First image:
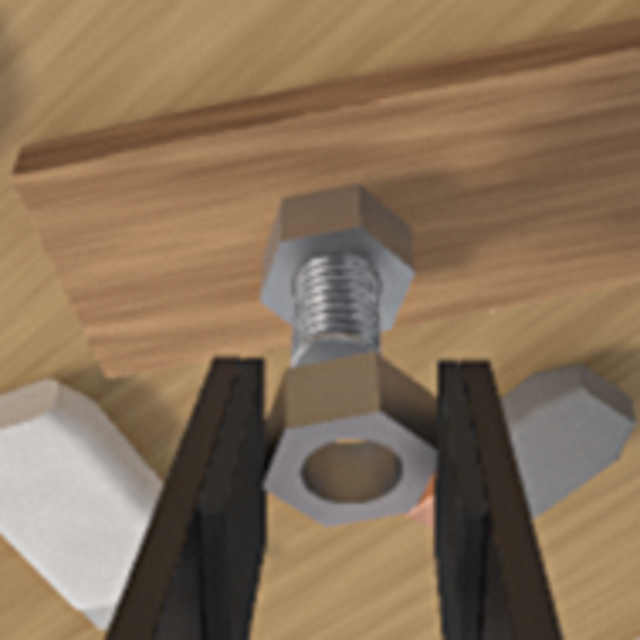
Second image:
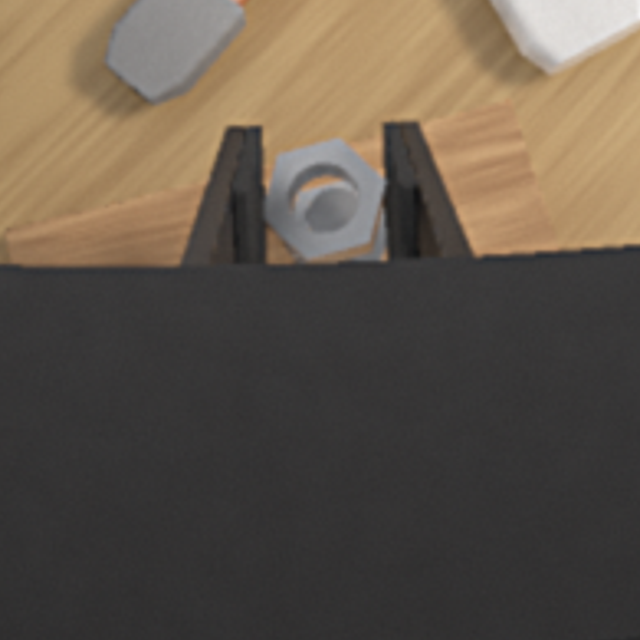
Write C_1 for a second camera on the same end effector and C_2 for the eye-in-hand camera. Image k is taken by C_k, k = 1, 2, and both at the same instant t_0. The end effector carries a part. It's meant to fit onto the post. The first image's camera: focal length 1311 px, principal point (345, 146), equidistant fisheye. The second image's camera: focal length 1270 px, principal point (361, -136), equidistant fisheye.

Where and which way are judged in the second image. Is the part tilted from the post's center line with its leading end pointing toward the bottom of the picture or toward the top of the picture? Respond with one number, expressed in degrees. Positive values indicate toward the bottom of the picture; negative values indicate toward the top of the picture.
1.2

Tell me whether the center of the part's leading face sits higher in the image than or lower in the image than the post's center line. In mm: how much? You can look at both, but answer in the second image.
0 mm
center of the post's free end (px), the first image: (336, 369)
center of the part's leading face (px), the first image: (348, 409)
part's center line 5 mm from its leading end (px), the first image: (350, 446)
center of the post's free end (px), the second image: (336, 216)
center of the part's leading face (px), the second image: (327, 210)
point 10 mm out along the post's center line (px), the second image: (334, 204)
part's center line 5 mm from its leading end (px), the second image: (324, 203)
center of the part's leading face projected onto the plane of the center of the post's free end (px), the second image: (328, 217)
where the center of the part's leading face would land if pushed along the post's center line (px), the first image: (348, 368)

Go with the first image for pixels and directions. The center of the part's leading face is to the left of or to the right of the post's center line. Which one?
right

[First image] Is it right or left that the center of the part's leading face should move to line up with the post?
left
